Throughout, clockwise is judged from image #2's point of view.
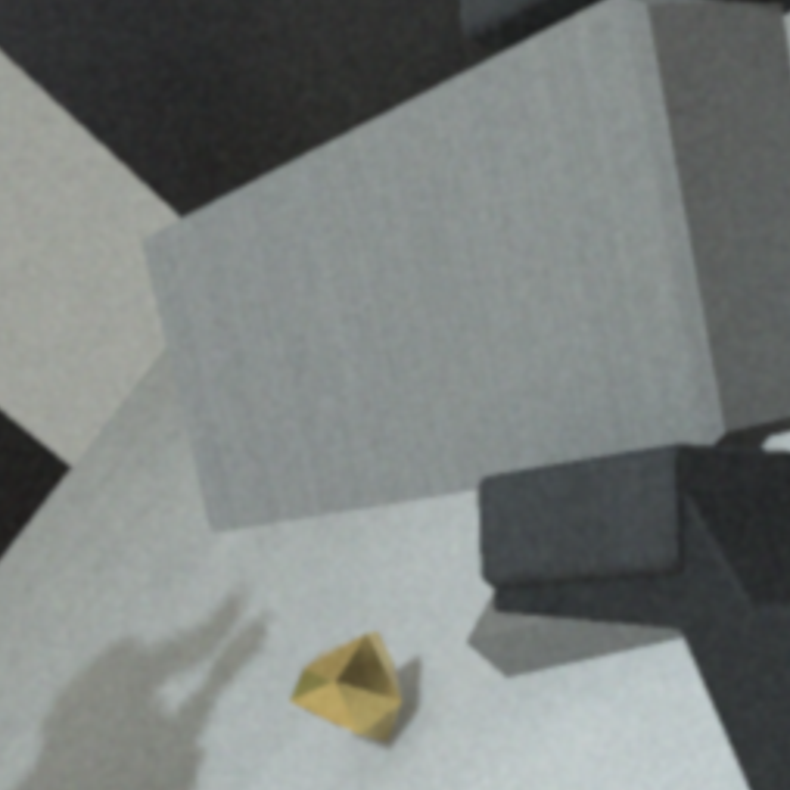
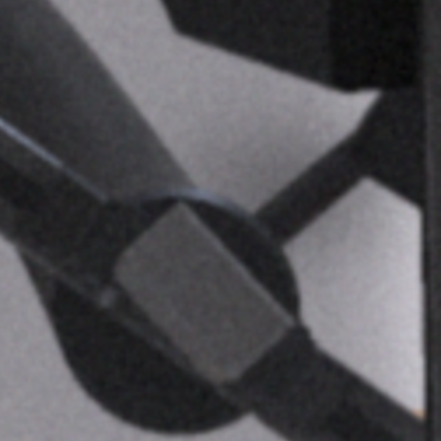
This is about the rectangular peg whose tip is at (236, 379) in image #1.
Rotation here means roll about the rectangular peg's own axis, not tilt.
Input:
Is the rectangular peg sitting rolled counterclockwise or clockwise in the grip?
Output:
Clockwise
